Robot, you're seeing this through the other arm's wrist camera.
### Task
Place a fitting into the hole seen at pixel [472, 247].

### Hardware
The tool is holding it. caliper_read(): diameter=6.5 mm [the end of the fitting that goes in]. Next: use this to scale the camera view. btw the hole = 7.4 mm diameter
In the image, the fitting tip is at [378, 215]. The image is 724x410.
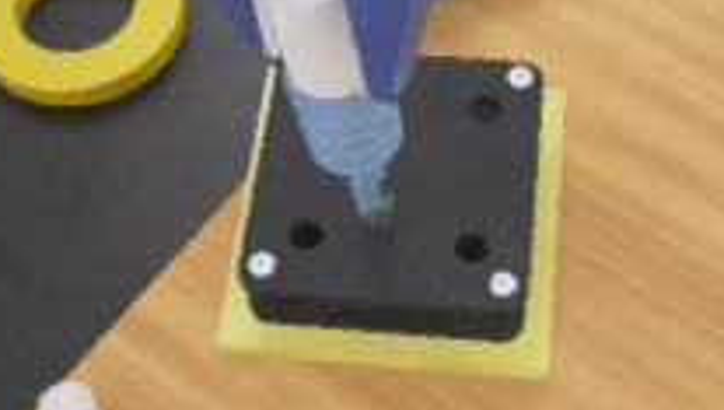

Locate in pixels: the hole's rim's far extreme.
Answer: [471, 232]
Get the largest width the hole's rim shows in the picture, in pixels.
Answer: 36 px
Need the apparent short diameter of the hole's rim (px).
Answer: 31 px
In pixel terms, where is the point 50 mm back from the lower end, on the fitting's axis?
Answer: [334, 67]
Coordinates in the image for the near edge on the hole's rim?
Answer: [473, 263]
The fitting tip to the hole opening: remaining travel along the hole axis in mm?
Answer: 0.4 mm
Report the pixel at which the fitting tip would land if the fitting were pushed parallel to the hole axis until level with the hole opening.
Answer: [378, 216]
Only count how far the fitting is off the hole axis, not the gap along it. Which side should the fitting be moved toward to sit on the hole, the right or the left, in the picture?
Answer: right
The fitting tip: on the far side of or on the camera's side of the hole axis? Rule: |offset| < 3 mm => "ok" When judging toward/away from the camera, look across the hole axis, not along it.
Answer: Far side
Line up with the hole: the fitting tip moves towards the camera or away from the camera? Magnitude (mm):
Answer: Towards, 8.4 mm
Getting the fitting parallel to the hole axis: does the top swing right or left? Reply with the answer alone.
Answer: Right
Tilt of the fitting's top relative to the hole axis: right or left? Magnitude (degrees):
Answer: Left, 5°
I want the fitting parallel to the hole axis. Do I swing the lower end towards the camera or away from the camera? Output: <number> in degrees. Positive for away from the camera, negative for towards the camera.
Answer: -2
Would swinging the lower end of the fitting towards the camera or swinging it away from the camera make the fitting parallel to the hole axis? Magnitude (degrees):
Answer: Towards, 2°
